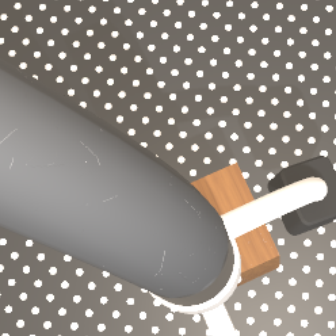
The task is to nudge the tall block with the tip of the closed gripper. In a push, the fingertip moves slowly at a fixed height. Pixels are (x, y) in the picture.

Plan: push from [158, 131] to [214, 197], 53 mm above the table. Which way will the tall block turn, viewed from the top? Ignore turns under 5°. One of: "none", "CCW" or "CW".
none
